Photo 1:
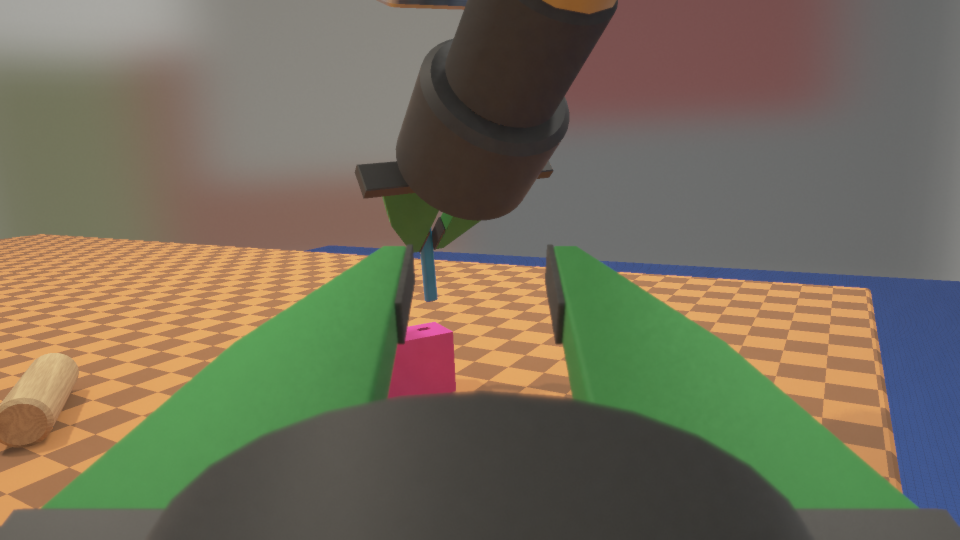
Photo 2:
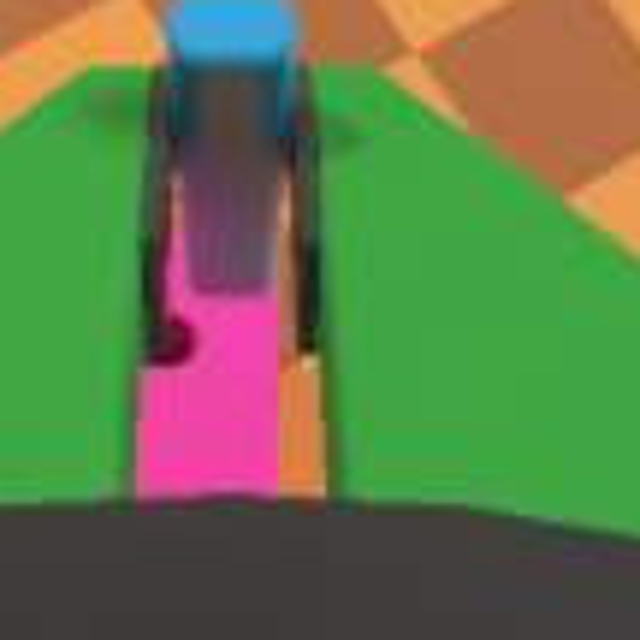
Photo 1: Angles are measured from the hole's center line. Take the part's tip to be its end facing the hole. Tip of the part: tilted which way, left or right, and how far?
1.8° to the right
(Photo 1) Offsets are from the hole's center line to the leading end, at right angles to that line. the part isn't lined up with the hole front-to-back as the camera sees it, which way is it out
back, away from the camera
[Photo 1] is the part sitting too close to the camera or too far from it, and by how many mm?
too far from the camera, 4 mm
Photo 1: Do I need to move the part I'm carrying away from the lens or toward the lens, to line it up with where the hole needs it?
I need to move it toward the lens.
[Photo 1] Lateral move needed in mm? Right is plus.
-5 mm
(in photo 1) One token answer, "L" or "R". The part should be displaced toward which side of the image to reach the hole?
L
